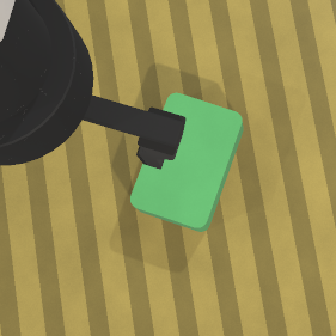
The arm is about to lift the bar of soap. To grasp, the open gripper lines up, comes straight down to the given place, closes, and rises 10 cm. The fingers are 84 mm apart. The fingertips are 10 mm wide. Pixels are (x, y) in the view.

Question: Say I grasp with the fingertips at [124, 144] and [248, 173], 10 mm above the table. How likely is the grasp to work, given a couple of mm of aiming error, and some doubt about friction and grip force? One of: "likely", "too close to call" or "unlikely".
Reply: likely
